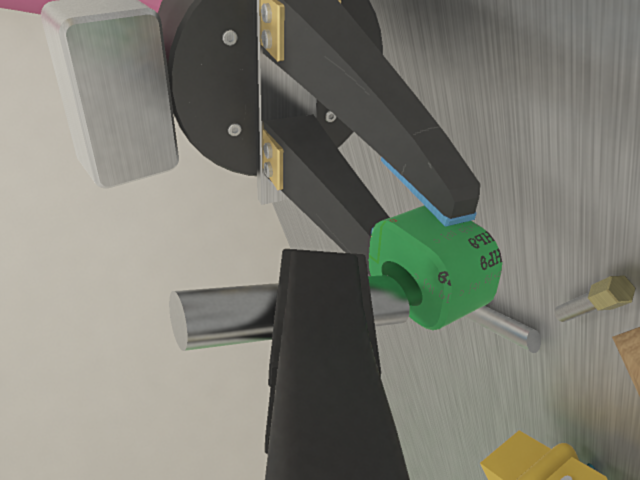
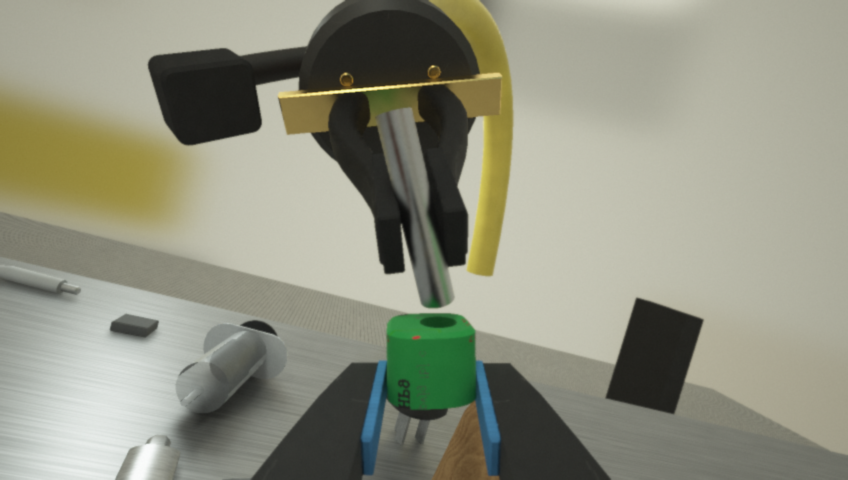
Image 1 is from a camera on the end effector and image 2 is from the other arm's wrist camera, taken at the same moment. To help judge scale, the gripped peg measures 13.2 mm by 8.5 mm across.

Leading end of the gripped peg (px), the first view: (391, 298)
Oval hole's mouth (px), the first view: (401, 283)
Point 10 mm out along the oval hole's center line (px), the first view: (365, 299)
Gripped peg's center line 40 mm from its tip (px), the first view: (206, 317)
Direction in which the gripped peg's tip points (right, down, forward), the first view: [0.88, -0.03, 0.47]
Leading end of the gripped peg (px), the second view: (437, 299)
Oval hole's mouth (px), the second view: (438, 321)
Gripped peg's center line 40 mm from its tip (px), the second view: (398, 135)
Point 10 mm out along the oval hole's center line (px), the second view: (437, 280)
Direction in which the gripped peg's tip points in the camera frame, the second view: [0.23, 0.95, 0.19]
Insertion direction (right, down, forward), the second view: [0.02, 1.00, 0.02]
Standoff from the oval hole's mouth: 5 mm
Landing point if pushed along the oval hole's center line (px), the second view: (437, 319)
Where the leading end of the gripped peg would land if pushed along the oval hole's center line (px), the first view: (409, 290)
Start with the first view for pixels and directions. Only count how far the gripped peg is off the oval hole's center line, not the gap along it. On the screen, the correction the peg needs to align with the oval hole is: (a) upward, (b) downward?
(a) upward
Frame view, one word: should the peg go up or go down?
up
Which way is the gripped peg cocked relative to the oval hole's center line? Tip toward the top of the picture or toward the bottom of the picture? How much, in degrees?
Down, 15 degrees
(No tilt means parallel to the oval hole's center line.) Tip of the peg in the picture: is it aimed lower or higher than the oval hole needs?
lower
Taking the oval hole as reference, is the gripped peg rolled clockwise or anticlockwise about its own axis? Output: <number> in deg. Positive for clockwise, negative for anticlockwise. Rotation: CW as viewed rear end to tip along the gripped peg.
-1
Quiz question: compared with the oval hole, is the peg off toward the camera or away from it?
Toward it
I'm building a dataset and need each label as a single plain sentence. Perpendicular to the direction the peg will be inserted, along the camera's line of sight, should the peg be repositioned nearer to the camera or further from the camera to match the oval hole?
It should be repositioned further from the camera.
